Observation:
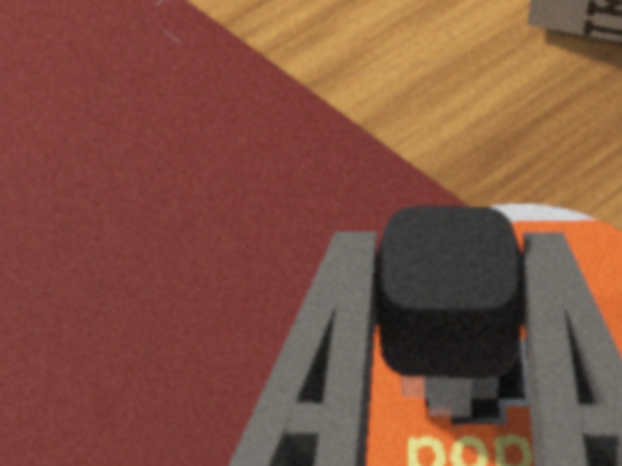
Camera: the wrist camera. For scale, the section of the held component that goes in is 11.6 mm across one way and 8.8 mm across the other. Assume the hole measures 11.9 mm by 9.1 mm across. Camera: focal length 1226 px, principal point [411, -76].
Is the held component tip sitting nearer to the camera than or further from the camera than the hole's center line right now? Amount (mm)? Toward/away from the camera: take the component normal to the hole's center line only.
1 mm nearer
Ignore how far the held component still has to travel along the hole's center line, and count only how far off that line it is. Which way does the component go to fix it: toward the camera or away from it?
Away from the camera, 1 mm.
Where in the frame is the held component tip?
[449, 372]
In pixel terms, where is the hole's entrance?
[476, 372]
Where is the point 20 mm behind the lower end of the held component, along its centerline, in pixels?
[449, 304]
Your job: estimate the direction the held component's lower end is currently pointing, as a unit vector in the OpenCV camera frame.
[0.02, 0.66, 0.75]
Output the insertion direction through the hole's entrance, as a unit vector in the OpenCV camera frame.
[0.00, 0.64, 0.77]
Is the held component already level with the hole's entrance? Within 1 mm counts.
No
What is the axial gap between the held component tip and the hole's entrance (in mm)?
3
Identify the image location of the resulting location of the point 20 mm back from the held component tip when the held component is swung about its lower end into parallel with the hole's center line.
[453, 308]
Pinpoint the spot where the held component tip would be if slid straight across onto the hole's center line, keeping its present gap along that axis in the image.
[477, 363]
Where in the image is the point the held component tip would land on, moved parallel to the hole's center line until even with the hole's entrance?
[448, 381]
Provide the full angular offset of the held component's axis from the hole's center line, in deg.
2
